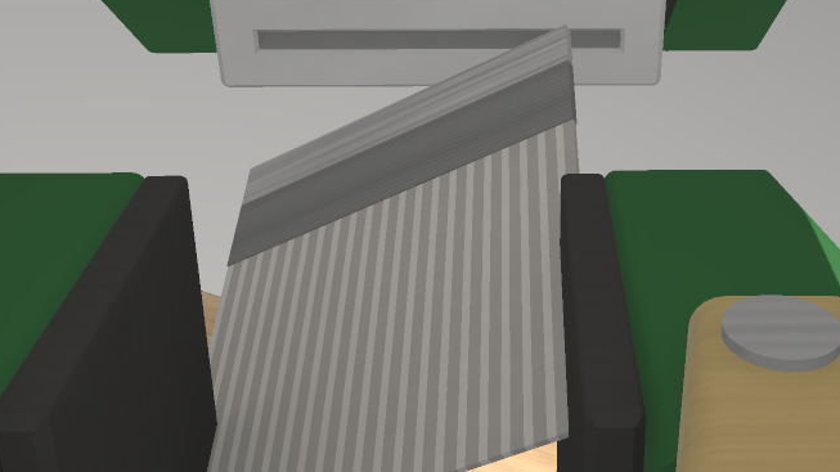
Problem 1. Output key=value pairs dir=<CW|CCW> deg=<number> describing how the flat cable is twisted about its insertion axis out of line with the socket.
dir=CCW deg=29.5
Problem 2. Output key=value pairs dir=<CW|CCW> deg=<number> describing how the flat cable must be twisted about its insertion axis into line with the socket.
dir=CW deg=29.5
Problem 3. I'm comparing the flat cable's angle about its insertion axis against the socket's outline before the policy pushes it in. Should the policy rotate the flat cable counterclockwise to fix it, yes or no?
No.
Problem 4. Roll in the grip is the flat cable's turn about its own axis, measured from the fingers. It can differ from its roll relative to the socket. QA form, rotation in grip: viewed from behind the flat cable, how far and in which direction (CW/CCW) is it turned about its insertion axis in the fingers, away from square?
29.4° CCW
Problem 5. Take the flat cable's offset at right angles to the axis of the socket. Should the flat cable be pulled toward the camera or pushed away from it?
pulled
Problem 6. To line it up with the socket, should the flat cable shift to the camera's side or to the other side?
the camera's side
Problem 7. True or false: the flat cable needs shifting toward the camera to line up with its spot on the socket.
True
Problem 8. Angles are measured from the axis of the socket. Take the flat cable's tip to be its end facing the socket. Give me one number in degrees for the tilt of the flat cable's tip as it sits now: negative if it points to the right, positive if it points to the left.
+1.7°
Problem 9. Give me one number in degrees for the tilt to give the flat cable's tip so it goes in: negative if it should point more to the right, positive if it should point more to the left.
-1.7°
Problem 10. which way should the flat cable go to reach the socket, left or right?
right
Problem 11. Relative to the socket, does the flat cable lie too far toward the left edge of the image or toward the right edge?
It lies too far toward the left edge.
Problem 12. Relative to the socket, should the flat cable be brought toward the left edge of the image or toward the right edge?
It should be brought toward the right edge.
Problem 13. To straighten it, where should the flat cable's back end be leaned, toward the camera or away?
It should be leaned toward the camera.
